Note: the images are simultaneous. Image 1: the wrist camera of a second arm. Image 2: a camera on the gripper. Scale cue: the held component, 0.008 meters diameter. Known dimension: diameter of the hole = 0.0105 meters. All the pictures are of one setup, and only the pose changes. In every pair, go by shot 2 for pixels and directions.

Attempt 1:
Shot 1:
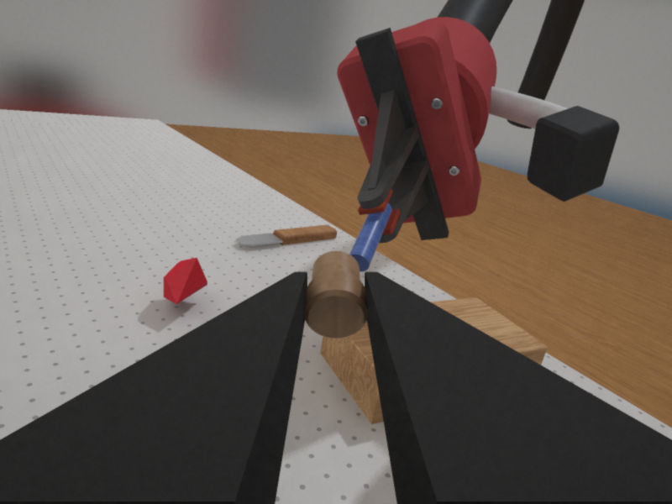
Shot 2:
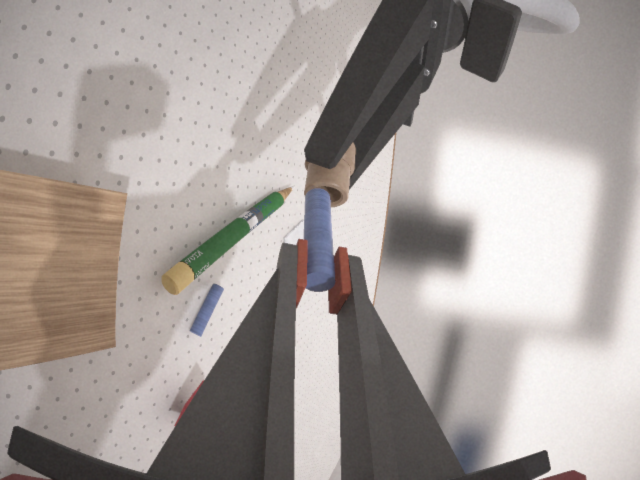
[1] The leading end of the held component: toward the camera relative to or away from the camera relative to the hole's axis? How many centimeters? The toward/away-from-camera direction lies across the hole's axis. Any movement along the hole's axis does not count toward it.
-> toward, 0.7 cm

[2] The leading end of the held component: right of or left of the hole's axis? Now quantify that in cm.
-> left, 0.3 cm
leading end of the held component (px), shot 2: (317, 198)
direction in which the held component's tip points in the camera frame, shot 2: [-0.01, -0.70, 0.71]

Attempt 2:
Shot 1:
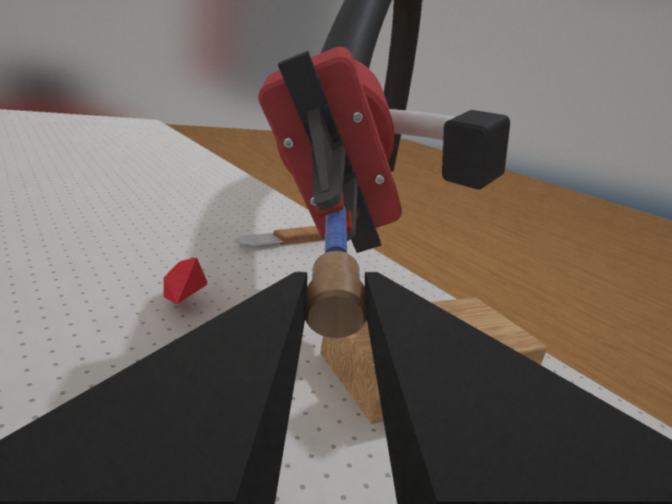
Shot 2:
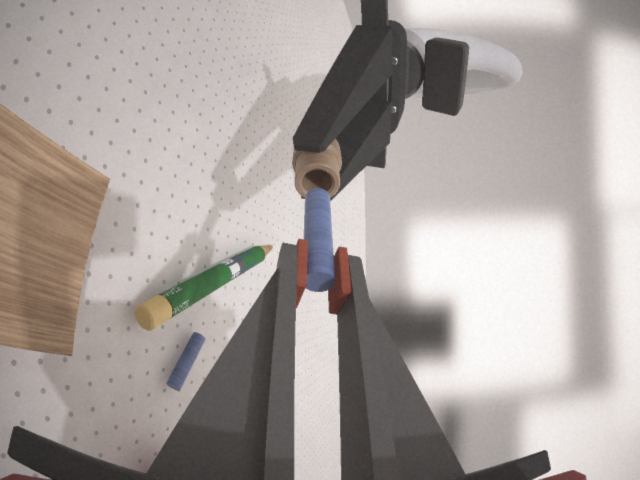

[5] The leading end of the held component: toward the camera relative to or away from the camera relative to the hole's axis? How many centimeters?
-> 0.0 cm

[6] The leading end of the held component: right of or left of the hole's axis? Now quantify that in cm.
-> 0.0 cm
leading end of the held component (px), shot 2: (317, 198)
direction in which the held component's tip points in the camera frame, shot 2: [-0.01, -0.70, 0.71]
